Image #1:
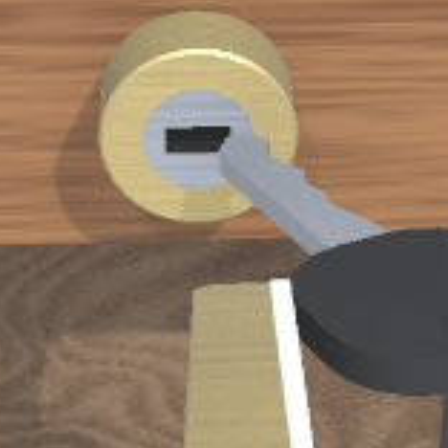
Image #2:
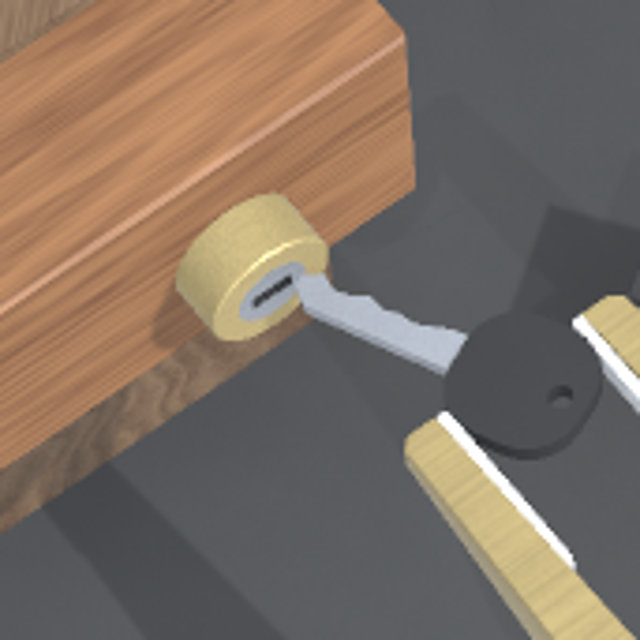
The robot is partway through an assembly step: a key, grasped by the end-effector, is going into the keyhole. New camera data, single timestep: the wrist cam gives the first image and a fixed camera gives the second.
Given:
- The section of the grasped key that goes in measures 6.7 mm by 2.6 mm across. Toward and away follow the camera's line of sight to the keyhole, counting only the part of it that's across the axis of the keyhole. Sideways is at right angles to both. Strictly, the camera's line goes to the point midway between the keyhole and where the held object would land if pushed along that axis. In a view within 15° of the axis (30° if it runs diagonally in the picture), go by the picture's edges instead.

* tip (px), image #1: (234, 146)
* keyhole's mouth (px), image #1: (198, 139)
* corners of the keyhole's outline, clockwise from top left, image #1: (164, 127), (231, 125), (231, 152), (165, 153)
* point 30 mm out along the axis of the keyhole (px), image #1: (207, 292)
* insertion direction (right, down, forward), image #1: [-0.01, -0.47, 0.88]
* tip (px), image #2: (299, 284)
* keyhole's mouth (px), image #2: (272, 291)
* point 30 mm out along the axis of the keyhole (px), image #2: (387, 427)
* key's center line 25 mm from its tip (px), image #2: (437, 347)
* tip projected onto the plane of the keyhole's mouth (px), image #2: (292, 277)
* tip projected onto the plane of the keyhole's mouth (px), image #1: (234, 138)
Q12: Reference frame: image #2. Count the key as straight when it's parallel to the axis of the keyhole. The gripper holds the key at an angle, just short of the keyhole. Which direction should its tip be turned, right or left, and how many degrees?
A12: Right, 23 degrees
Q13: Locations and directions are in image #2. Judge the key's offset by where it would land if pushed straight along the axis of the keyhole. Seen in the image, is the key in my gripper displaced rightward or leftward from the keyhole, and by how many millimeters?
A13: Rightward, 4 mm
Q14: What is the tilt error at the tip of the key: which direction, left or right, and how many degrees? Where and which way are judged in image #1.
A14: Left, 23°
